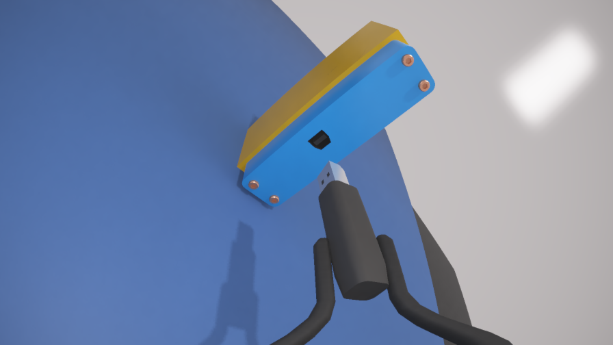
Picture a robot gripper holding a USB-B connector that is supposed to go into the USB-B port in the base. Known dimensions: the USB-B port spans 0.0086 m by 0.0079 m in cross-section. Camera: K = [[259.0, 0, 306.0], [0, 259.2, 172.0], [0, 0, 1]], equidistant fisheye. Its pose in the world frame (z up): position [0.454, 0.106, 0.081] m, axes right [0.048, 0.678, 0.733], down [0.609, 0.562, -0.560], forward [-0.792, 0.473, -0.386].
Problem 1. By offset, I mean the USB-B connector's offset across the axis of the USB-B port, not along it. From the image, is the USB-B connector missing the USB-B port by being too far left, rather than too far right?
No
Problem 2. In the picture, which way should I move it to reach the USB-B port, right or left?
left
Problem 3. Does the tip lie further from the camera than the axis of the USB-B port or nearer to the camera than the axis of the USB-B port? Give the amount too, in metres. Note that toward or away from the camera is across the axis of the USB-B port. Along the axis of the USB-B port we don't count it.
nearer, 0.0026 m
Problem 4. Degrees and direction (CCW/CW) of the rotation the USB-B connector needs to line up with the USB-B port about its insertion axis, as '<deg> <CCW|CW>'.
17.4 CW
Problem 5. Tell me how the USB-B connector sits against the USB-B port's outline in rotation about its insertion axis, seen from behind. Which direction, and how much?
Counterclockwise, 17.4 degrees
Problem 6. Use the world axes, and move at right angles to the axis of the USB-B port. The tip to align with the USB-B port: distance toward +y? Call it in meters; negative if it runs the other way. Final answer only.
0.0012
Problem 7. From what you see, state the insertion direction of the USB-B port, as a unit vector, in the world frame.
[-1.00, 0.00, 0.00]
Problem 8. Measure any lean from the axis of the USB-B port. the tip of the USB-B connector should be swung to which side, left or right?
right
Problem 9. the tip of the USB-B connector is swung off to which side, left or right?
left
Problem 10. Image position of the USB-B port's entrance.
(320, 140)
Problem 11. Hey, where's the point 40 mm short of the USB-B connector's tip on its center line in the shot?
(359, 266)
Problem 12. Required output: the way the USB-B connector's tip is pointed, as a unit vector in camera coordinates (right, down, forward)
[-0.10, -0.59, 0.80]
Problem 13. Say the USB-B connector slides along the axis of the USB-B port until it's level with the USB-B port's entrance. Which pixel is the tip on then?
(323, 135)
